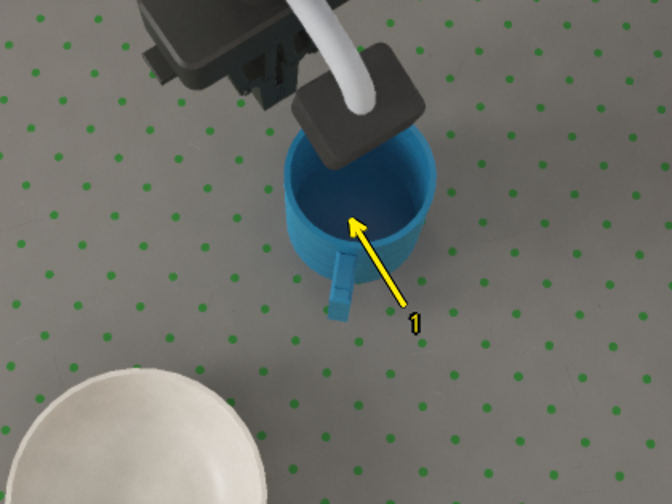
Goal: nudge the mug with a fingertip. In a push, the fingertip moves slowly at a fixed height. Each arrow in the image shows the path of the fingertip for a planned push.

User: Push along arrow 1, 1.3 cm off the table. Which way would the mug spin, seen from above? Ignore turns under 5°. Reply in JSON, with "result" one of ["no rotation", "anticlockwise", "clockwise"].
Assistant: {"result": "no rotation"}
